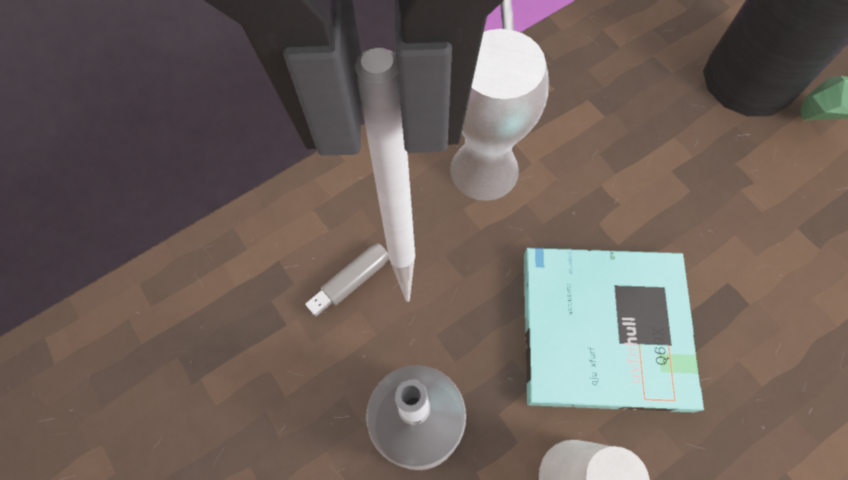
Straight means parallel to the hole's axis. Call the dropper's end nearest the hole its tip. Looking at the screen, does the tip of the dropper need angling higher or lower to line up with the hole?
Higher

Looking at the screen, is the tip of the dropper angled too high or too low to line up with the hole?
Too low

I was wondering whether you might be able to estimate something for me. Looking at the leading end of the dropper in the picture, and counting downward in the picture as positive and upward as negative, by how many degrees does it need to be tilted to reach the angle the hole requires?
-3°

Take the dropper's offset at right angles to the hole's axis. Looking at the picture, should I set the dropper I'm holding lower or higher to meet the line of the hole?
lower

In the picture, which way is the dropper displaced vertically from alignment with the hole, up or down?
Up
